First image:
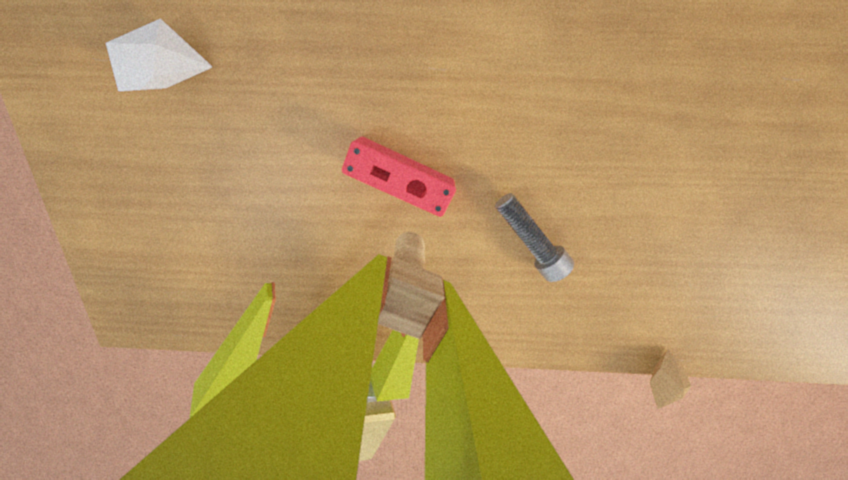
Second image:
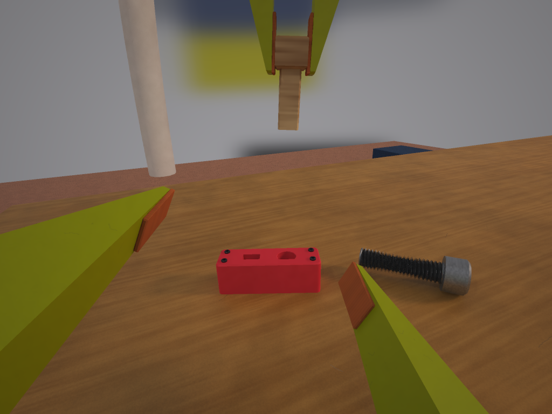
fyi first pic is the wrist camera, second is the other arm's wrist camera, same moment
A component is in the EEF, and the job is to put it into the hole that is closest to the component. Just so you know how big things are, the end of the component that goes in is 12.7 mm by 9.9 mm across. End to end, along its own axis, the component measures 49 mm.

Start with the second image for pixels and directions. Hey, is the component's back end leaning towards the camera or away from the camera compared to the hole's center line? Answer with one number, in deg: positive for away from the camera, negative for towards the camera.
0
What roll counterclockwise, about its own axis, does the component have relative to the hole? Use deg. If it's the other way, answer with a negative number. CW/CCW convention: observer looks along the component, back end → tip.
0
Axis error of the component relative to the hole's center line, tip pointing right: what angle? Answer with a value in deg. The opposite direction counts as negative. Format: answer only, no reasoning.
-4
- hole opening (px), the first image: (416, 189)
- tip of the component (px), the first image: (409, 245)
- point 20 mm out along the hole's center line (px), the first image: (414, 198)
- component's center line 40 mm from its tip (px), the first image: (407, 296)
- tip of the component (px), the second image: (288, 129)
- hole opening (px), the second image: (286, 255)
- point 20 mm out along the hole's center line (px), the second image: (285, 231)
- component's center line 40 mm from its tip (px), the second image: (291, 56)
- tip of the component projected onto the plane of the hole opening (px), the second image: (290, 255)
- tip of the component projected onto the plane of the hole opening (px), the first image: (420, 191)
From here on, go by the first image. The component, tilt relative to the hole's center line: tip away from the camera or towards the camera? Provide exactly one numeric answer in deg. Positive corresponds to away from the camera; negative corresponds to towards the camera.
-1
